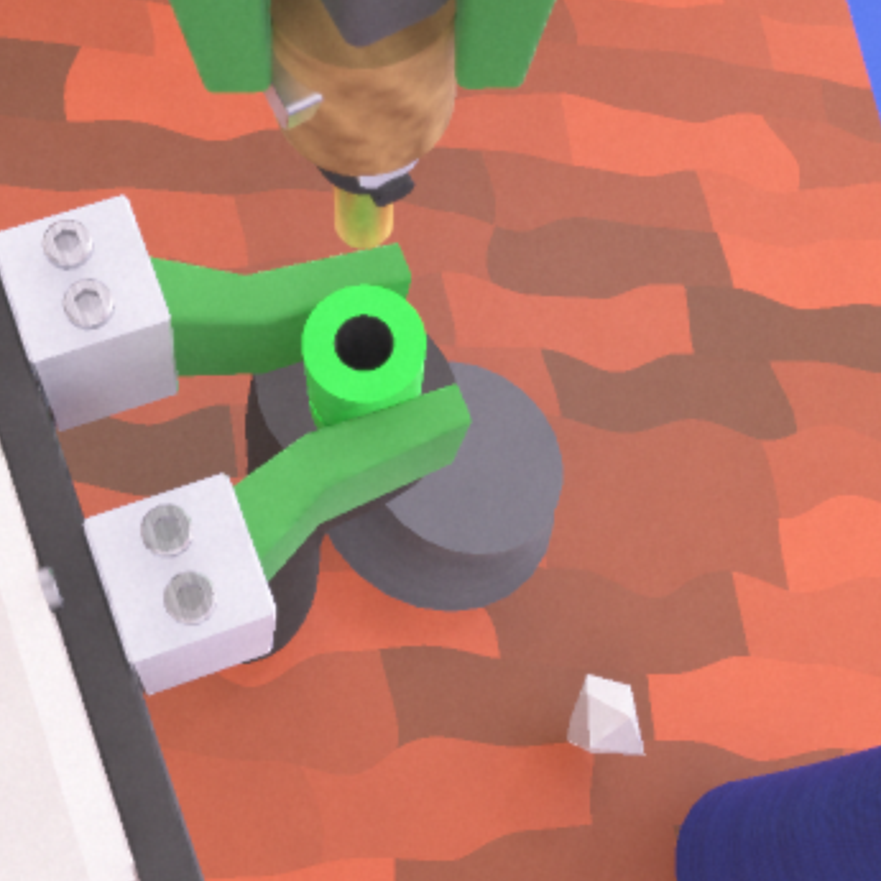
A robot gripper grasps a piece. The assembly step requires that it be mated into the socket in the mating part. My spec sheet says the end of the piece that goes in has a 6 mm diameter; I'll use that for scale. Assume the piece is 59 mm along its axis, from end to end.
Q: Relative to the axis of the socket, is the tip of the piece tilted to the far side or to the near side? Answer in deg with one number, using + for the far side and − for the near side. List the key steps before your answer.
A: If it were straight, the piece would be seen about 25° from end-on
It's seen about 25° from end-on
Its back end leans 25 - 25 = 0°
So: 0
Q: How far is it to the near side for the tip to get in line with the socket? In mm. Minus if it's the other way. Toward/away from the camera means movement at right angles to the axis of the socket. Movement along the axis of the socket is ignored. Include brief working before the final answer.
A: Tip at (363, 223), socket at (364, 343)
Gap along the axis ≈ 20.4 mm
Pushed straight in, it lands at (364, 296)
Its miss has a component of 46.1 px to the far side
Scale that way ≈ 8.06 px/mm
Offset = 46.1 / 8.06 = 5.7 mm
So: 5.7
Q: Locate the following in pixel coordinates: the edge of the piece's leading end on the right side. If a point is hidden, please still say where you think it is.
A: (392, 222)
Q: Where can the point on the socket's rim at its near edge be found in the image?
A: (364, 370)
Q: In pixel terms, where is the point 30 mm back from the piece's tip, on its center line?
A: (363, 69)
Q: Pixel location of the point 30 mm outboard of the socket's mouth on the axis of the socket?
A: (363, 235)
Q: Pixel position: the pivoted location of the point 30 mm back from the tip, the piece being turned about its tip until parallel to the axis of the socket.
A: (363, 69)
